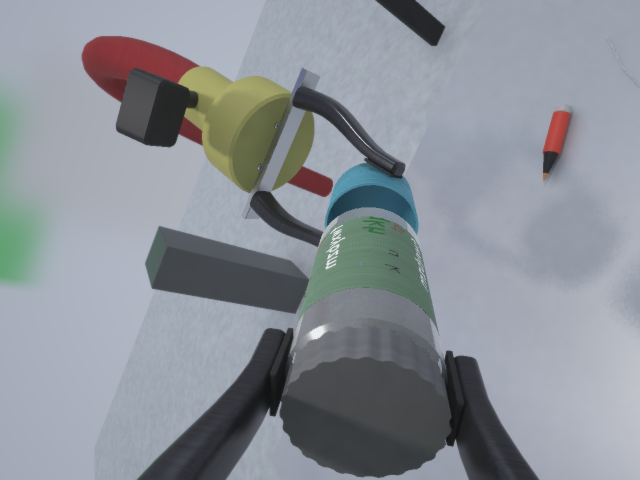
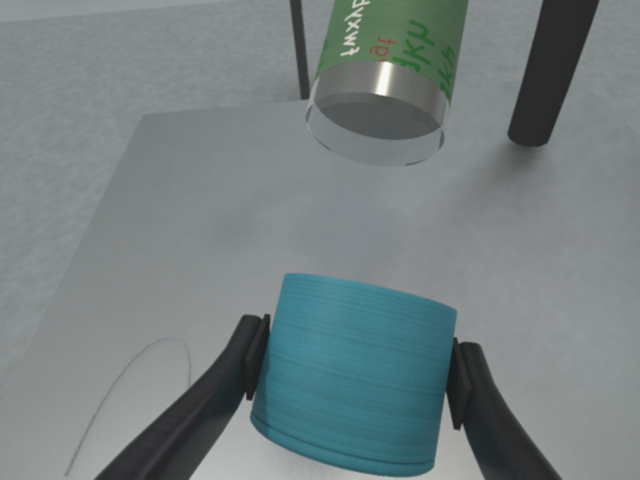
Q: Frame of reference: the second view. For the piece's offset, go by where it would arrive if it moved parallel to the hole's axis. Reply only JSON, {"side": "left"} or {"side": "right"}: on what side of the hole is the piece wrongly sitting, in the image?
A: {"side": "left"}
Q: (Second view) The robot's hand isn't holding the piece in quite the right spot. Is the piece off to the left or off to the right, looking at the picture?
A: It's off to the left.
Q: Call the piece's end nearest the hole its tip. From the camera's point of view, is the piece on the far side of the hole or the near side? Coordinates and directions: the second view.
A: The near side
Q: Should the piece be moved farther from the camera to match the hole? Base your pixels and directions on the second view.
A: Yes
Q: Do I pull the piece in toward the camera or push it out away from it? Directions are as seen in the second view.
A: Push it out away from the camera, 5.4 mm.
